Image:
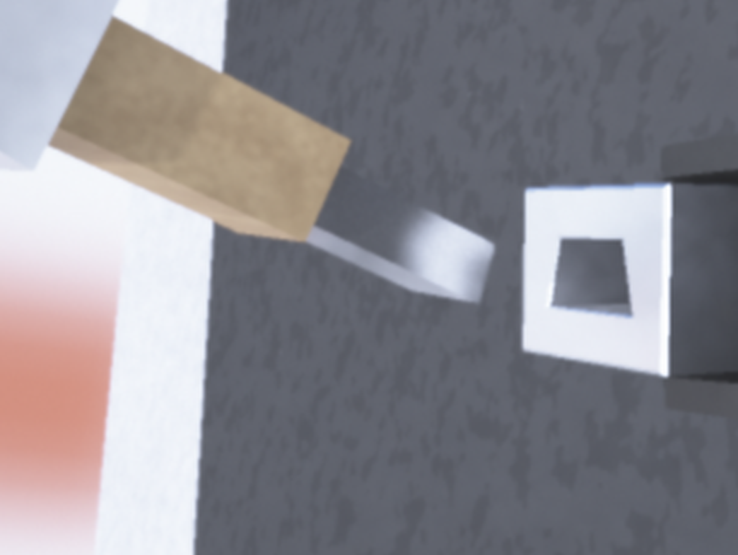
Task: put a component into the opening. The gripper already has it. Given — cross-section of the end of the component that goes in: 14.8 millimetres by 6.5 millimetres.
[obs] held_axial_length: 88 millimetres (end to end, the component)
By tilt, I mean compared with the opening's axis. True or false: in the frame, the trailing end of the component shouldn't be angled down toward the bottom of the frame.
False

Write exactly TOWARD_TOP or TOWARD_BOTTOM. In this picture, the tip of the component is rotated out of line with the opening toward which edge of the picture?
TOWARD_BOTTOM

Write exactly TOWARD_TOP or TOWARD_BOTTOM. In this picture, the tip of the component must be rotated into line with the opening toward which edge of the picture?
TOWARD_TOP

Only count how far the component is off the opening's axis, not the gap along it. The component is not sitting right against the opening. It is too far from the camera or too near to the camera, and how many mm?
Too far from the camera, by 7.6 mm.

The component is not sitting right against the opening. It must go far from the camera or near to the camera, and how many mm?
Near to the camera, by 7.6 mm.

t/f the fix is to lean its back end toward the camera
false

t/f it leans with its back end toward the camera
true
